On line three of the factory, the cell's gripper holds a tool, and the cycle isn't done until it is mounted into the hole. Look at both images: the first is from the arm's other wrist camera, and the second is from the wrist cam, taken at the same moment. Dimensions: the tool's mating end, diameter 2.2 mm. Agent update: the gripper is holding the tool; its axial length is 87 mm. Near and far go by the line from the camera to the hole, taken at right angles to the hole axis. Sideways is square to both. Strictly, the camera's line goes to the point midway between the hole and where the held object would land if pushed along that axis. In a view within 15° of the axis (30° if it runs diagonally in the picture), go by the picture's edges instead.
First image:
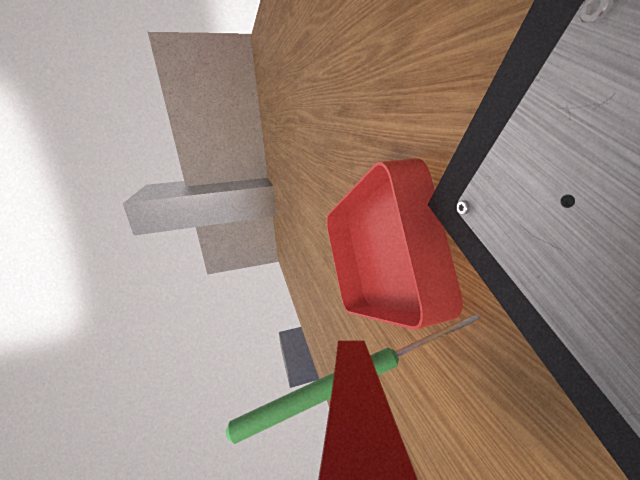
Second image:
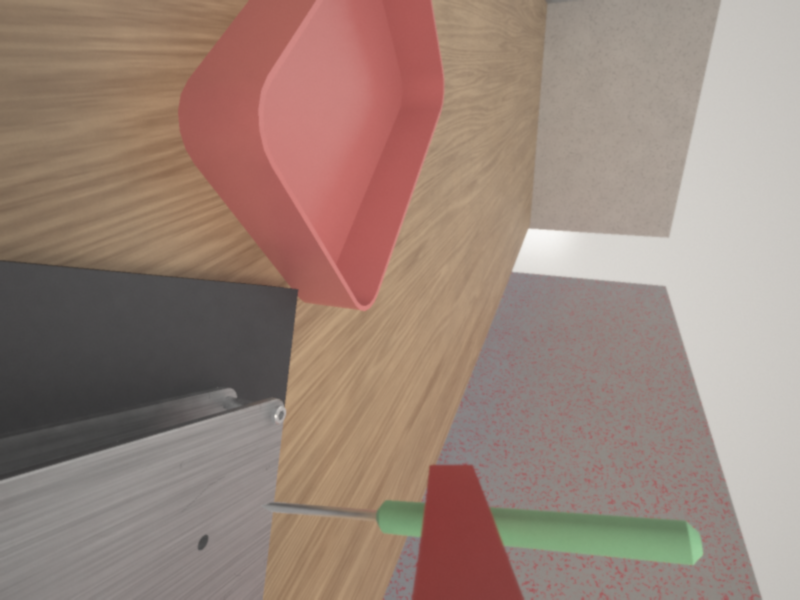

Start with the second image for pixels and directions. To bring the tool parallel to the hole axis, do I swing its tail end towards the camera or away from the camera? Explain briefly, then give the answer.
If it were straight, the tool would be seen about 60° from end-on
It's seen about 49° from end-on
Its tail end leans 60 - 49 = 11° towards the camera, so its tip points away from the camera
Answer: away
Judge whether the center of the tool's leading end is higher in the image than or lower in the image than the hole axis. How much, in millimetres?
12.2 mm higher
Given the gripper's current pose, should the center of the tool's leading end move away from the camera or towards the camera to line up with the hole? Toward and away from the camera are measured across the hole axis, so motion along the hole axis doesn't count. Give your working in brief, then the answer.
The second image: tip at [261, 505], hole at [203, 542]
The first image: tip at [480, 315], hole at [567, 201]
Let g be the gap along the axis, d the offset away from the second image's camera, and s the offset downward in the second image
s ≈ -12.2 mm
In the second image it looks 8.5 mm out along the axis: 0.83 g + 0.56 d + 0.02 s = 8.5
In the first image it looks 32.5 mm across the axis (down is positive): -1.0 d - 0.07 s = 32.5
Solving: g = 31.9 mm, d = -31.6 mm
Answer: away
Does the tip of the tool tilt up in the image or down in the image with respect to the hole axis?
down
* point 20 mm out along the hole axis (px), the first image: [519, 209]
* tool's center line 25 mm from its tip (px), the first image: [413, 346]
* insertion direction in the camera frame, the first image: [0.96, -0.16, 0.24]
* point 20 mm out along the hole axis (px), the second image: [258, 563]
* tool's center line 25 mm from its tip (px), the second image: [353, 513]
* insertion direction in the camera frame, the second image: [-0.93, -0.12, 0.34]
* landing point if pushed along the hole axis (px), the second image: [158, 472]
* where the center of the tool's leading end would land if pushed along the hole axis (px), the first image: [553, 295]
